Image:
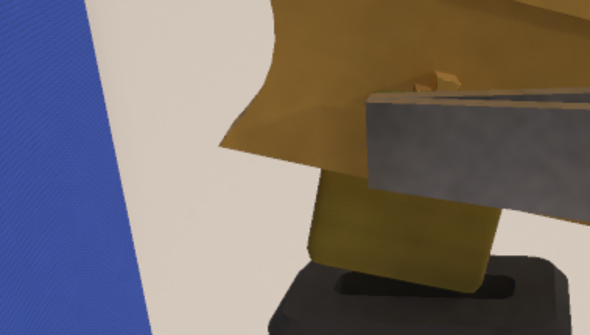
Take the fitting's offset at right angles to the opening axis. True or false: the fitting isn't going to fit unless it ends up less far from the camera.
False

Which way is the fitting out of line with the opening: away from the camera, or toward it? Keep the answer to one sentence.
It is out of line toward the camera.

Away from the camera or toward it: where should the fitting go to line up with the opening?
Away from it

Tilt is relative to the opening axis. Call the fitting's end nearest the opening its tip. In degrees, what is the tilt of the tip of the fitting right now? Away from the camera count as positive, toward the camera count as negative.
-3°

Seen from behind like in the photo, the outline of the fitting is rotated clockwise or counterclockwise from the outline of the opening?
counterclockwise

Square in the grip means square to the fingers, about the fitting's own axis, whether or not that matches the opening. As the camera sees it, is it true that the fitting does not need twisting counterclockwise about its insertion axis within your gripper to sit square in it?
Yes

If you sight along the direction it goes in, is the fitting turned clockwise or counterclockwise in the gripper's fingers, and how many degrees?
Counterclockwise, 9 degrees

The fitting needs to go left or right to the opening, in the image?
Right

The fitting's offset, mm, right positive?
-4 mm

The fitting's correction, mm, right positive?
4 mm

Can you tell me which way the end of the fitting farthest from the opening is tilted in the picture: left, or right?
Right

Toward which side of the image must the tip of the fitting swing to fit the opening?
Right
